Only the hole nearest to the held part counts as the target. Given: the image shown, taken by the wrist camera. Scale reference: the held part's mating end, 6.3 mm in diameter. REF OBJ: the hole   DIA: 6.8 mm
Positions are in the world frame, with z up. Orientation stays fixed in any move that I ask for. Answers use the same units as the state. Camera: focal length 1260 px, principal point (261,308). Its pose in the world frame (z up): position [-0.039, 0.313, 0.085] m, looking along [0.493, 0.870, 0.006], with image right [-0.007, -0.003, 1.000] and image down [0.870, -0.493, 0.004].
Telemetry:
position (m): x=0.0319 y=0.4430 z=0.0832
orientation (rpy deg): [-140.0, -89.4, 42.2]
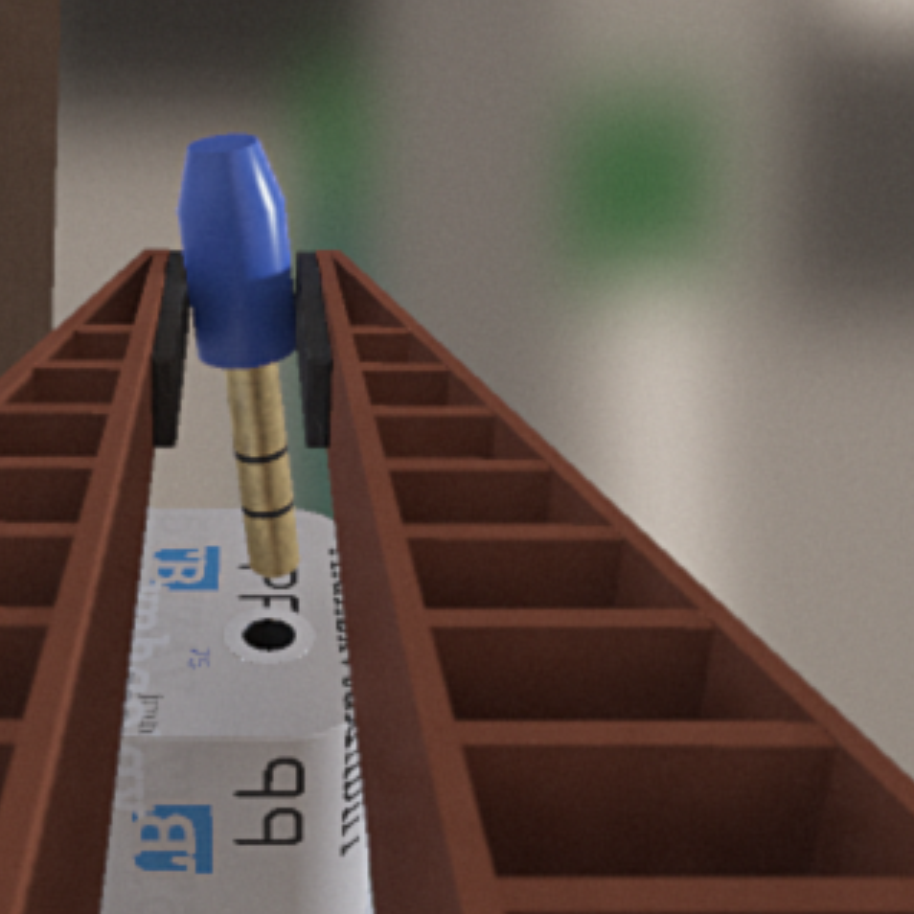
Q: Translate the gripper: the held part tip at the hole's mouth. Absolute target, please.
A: x=0.0399 y=0.4398 z=0.0825

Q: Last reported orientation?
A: [-140.0, -89.4, 42.2]
